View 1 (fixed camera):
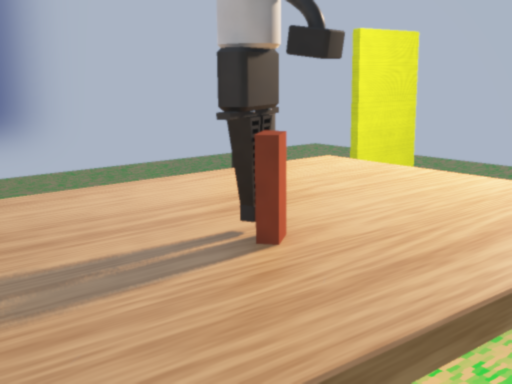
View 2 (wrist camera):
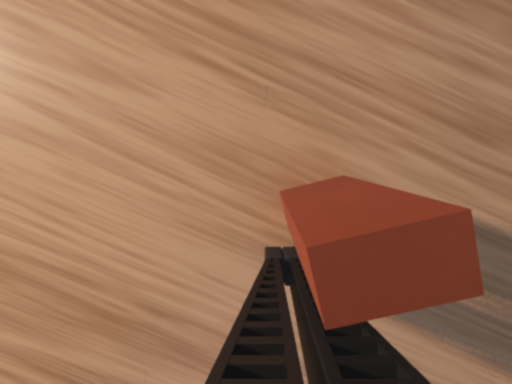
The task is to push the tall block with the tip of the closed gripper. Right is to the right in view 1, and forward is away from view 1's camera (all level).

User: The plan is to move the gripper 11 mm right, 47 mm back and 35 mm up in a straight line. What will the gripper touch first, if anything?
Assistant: The tall block
